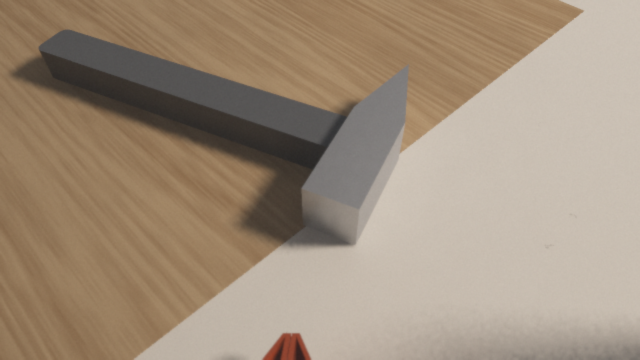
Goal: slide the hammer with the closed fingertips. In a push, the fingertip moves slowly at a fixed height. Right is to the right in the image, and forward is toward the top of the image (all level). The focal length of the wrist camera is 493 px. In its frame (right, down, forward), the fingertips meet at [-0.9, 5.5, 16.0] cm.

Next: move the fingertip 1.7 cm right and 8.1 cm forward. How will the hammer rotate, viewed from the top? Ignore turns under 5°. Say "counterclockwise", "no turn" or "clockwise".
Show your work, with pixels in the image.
The push goes from [291, 348] to [338, 164].
In the image, it goes mostly up.
The center of mass is at [342, 148].
The push's line passes through the center of mass.
Pushing up, through the center of mass, slides it with almost no turn.
Answer: no turn
